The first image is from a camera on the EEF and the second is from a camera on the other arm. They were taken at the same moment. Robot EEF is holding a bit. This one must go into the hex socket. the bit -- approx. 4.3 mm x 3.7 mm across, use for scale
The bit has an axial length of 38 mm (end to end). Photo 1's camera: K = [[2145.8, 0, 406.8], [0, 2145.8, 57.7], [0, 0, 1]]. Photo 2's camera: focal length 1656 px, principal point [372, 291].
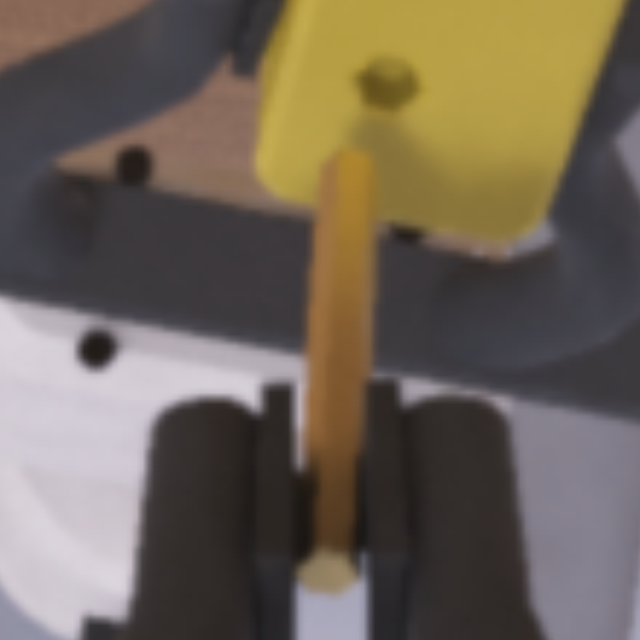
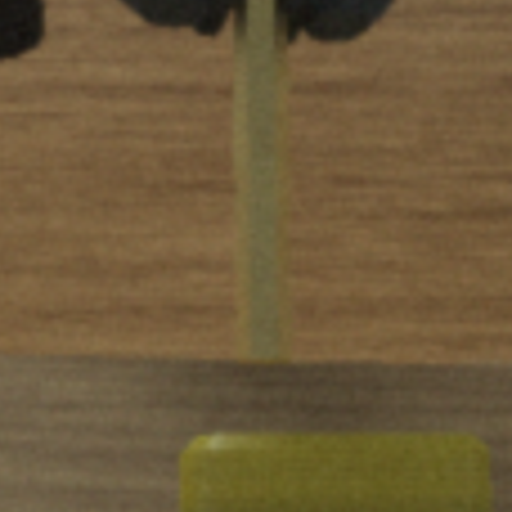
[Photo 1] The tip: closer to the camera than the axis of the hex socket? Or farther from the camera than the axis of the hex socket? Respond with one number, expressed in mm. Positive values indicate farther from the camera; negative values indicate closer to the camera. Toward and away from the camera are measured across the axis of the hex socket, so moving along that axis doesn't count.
2.9
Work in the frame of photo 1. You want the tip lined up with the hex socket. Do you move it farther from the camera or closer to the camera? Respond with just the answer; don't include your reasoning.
closer
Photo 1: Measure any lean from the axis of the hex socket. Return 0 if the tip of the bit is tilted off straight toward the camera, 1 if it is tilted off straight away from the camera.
0
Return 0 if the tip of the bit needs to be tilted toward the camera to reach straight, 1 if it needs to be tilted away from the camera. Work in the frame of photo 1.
1
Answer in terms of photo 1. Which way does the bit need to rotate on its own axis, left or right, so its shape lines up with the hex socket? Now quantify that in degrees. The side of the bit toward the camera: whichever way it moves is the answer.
Hard to tell from this view: somewhere between 18 degrees left and 10 degrees right. A closer look or another angle would help.
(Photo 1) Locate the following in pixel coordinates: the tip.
[349, 168]
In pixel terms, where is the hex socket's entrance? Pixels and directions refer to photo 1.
[388, 88]
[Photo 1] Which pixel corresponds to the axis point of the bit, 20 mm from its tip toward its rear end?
[338, 363]
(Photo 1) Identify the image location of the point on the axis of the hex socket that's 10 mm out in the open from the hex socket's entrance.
[389, 163]
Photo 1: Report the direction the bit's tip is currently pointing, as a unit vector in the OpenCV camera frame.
[0.01, -0.59, 0.81]
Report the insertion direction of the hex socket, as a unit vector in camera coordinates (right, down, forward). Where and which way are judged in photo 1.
[-0.02, -0.51, 0.86]
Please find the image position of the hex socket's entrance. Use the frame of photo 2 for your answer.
[291, 446]
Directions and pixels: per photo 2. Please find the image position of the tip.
[263, 363]
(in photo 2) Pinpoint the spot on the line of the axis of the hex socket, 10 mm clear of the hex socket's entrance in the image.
[291, 322]
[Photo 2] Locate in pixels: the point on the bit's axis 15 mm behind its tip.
[262, 173]
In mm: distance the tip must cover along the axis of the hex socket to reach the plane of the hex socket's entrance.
6.3 mm
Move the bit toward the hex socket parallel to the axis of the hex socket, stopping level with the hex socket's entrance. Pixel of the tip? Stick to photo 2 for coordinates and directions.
[263, 443]
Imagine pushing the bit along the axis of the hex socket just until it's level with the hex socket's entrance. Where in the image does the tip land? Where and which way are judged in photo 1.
[349, 121]
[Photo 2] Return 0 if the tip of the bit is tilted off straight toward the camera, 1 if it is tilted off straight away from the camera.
1
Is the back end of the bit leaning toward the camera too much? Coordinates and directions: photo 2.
Yes
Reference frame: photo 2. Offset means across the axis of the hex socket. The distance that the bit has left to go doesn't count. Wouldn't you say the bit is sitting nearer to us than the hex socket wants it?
Yes
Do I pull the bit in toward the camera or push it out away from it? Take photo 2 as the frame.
Push it out away from the camera, 3.5 mm.
